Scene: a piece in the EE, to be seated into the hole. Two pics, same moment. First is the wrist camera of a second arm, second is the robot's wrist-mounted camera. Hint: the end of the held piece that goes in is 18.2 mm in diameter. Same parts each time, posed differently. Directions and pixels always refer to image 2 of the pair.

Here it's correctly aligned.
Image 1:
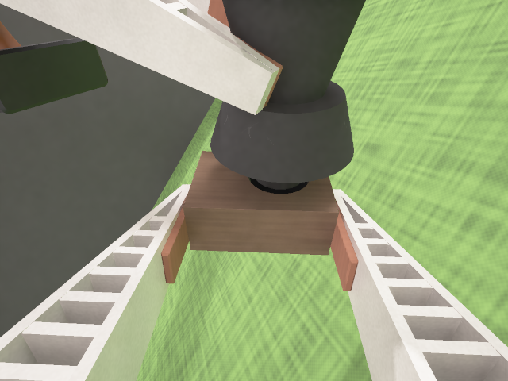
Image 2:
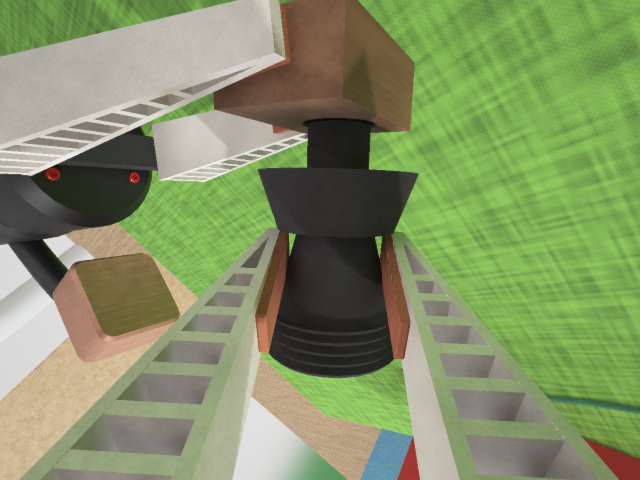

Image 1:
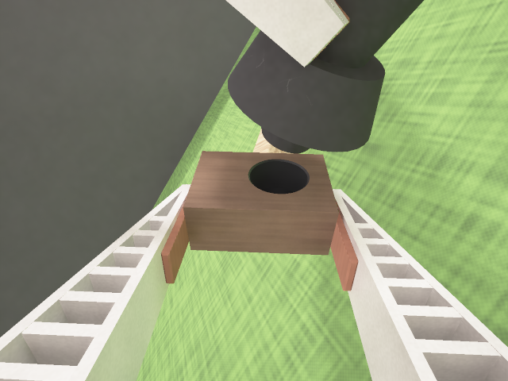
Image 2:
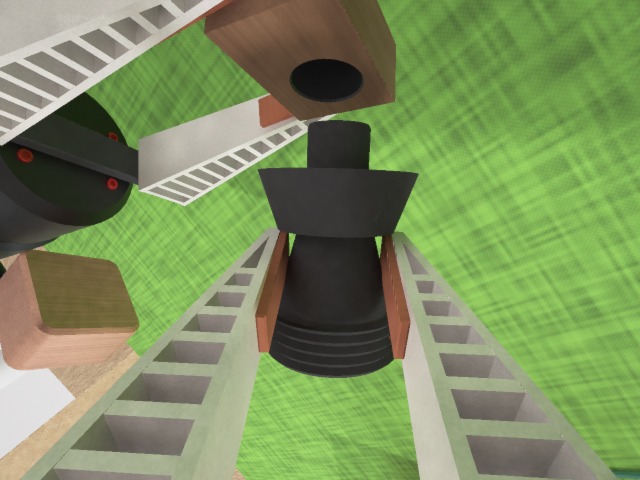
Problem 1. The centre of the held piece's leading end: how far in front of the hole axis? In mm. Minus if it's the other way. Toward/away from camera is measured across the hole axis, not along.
0.1
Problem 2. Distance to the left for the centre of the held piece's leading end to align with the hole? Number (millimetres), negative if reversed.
4.2
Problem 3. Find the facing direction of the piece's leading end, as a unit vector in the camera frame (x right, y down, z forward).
[0.03, -0.99, -0.16]
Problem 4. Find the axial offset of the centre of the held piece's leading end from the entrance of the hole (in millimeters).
13.2 mm

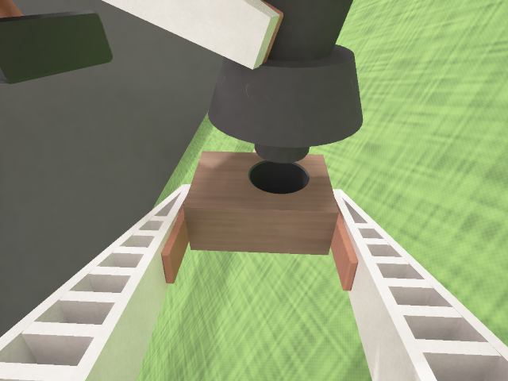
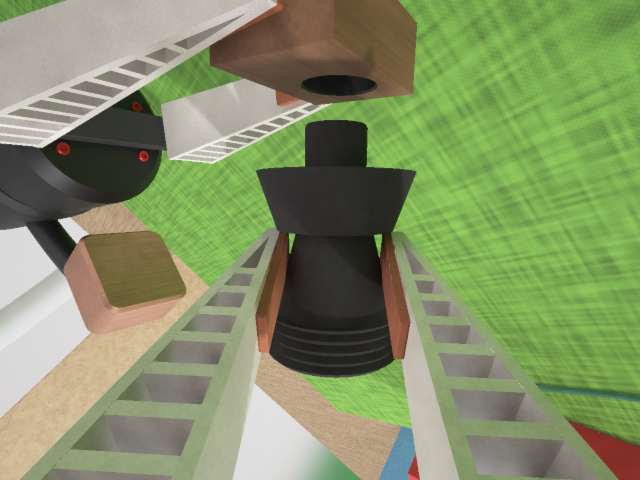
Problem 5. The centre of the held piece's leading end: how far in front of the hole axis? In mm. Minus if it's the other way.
-0.5
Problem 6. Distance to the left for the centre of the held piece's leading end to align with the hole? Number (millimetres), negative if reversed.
-0.4
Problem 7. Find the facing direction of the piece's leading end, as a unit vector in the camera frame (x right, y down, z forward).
[0.01, -0.99, -0.15]
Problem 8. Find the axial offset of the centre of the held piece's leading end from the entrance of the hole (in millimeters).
10.6 mm

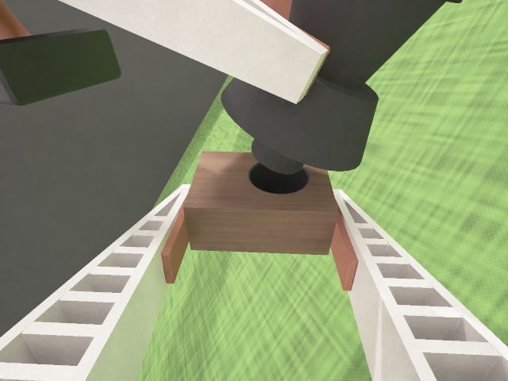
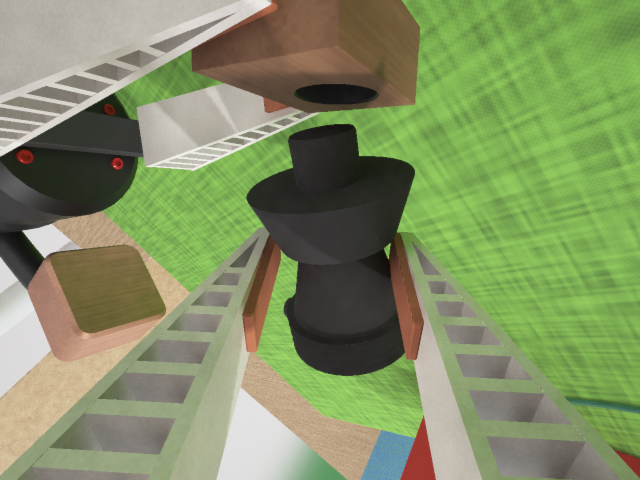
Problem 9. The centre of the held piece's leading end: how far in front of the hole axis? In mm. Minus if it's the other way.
-0.1
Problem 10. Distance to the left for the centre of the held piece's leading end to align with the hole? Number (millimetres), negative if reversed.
-3.5
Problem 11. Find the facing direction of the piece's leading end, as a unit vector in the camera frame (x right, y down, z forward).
[-0.16, -0.88, -0.45]
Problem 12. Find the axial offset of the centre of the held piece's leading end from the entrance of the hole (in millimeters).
9.0 mm

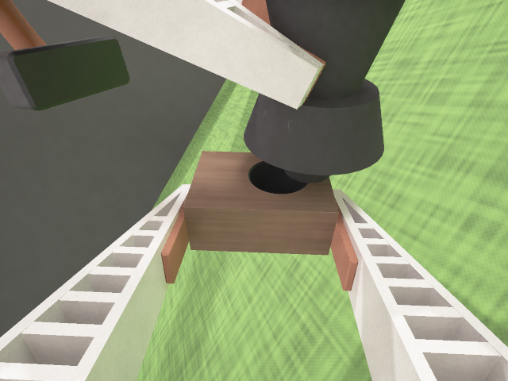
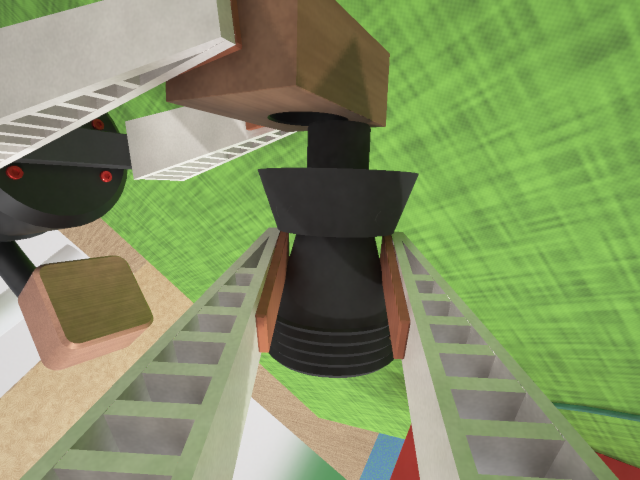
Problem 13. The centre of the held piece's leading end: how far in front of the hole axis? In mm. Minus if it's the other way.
-7.2
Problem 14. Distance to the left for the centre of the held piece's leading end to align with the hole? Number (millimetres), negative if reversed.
8.7
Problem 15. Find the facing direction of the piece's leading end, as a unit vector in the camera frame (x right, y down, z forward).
[0.03, -0.99, -0.16]
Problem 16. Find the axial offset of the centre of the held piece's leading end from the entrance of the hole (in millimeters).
0.2 mm

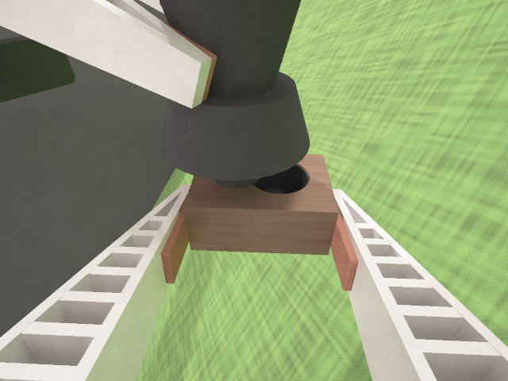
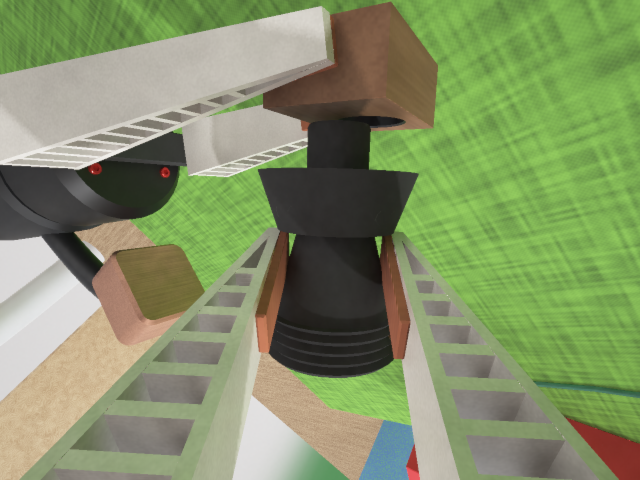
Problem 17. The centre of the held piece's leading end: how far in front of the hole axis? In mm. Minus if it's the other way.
11.9
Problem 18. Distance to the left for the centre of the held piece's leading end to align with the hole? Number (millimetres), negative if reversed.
-9.3
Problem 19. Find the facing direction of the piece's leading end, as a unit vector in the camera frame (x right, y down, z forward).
[0.03, -0.99, -0.16]
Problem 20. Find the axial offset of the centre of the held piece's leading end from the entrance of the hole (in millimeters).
2.9 mm
